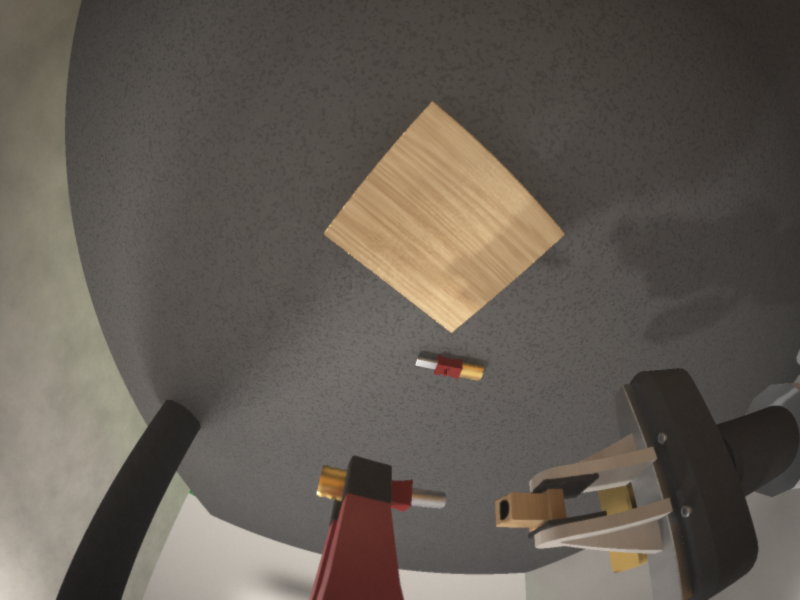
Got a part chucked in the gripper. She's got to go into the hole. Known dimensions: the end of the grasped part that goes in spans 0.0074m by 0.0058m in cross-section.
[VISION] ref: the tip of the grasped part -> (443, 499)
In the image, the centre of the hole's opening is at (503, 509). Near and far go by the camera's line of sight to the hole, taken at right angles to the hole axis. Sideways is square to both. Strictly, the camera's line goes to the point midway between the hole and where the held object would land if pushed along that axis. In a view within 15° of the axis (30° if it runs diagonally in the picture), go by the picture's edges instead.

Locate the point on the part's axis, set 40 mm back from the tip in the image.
(344, 485)
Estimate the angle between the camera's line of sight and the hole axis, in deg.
56°
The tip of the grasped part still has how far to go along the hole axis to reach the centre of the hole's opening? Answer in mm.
12 mm
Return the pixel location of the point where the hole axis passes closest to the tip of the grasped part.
(473, 507)
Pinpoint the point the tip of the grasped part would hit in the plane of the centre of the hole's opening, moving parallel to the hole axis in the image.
(469, 503)
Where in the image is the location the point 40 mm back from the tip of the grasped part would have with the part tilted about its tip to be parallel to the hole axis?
(345, 480)
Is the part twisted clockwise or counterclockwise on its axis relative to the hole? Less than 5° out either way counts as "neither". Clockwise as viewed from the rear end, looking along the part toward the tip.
neither
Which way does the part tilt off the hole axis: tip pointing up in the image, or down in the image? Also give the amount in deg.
Up, 3°
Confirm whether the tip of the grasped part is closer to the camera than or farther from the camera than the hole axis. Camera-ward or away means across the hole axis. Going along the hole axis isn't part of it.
Farther
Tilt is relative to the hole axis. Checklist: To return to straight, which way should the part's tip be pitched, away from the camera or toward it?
The tip should be pitched 2° away from the camera.
